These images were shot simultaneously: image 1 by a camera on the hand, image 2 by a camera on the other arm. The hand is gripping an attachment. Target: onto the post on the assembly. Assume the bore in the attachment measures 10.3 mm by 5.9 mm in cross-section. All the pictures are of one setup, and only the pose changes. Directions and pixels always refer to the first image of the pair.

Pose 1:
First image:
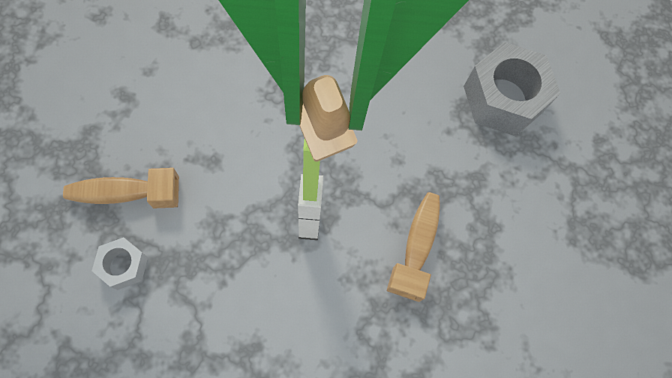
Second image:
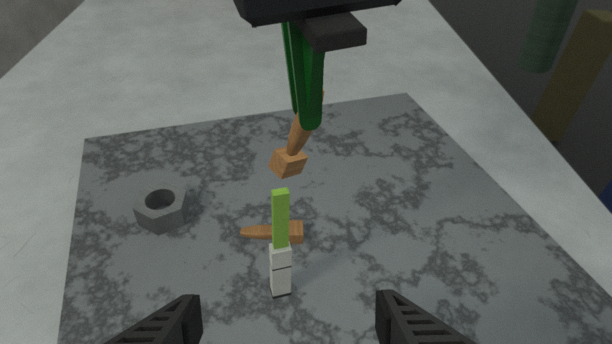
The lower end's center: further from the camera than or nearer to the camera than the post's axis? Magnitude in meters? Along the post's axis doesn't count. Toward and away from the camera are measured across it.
0.0030 m nearer
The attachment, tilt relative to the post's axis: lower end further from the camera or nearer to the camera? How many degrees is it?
19.4° further
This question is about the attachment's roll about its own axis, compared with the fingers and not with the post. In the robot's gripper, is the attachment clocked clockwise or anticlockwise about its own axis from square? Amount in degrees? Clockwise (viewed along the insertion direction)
27.2° anticlockwise
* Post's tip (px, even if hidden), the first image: (313, 134)
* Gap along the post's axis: 0.0118 m

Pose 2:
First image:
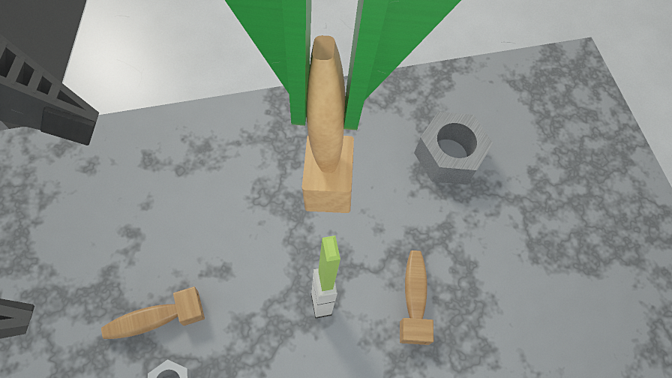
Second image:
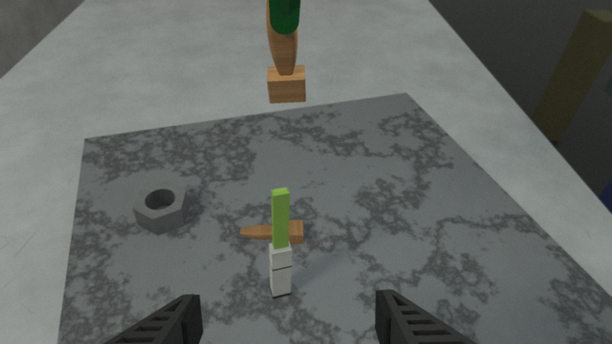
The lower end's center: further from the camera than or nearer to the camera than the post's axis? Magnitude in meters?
0.0037 m nearer
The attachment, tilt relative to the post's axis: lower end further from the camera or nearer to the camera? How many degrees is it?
4.4° nearer
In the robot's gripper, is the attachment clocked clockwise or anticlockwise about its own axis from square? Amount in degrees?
0.2° clockwise
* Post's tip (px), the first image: (331, 247)
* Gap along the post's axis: 0.0628 m

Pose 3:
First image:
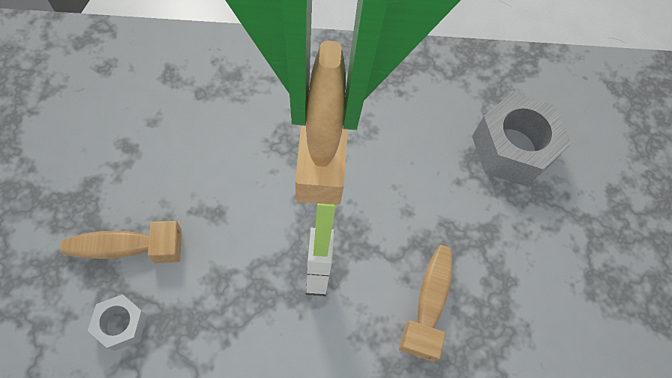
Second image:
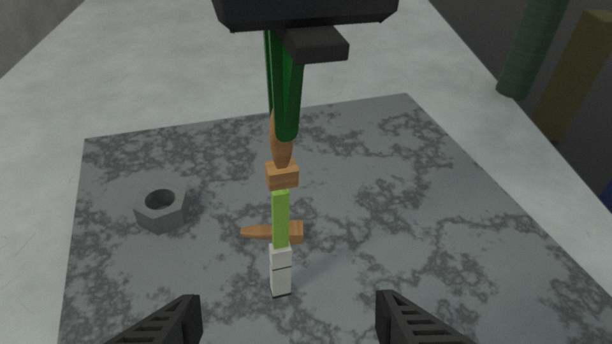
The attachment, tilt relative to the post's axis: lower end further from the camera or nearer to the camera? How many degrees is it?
0.0°
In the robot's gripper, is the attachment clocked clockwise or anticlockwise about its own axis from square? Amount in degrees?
0.0°
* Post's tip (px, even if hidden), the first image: (327, 188)
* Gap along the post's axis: 0.0079 m

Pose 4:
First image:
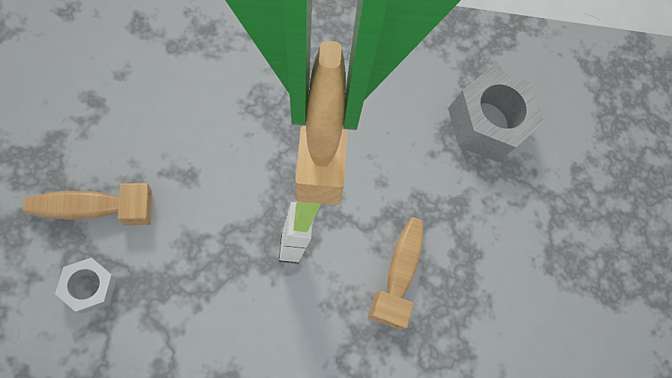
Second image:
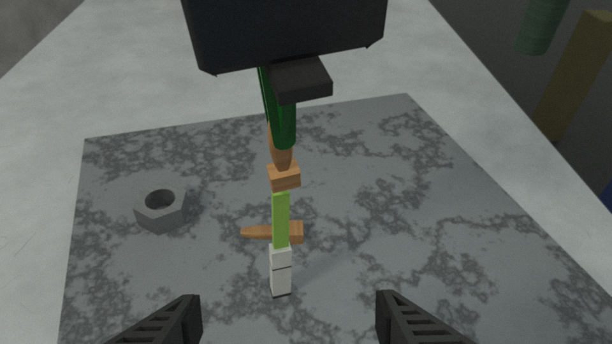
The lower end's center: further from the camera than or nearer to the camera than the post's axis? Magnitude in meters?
0.0023 m nearer
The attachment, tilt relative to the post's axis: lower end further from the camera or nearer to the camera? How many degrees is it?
4.0° nearer
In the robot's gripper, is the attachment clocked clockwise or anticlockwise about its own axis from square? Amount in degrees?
0.0°
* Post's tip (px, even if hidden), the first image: (319, 174)
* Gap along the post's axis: 0.0054 m

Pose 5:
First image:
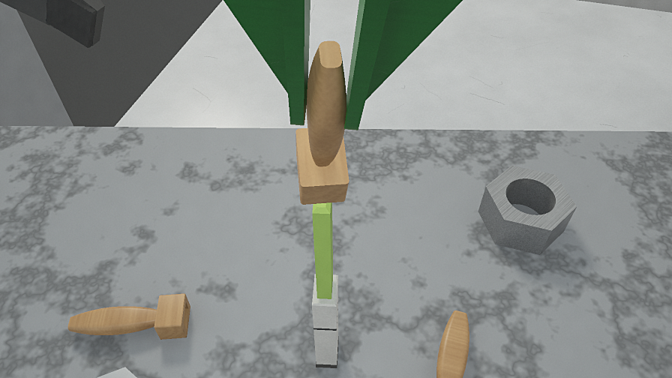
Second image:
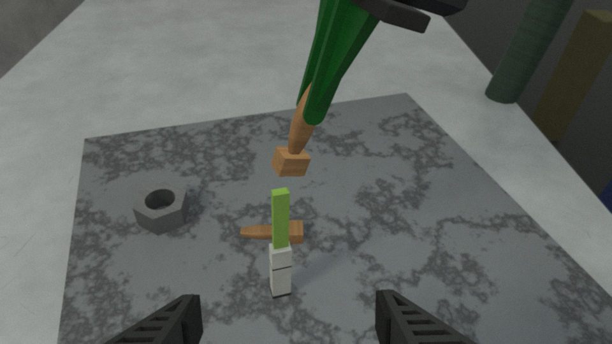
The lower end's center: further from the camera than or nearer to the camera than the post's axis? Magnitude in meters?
0.0039 m nearer
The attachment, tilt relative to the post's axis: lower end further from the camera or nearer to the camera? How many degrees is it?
17.9° further
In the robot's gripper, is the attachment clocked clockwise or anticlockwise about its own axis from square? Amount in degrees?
9.6° anticlockwise
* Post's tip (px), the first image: (322, 198)
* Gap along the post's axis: 0.0137 m
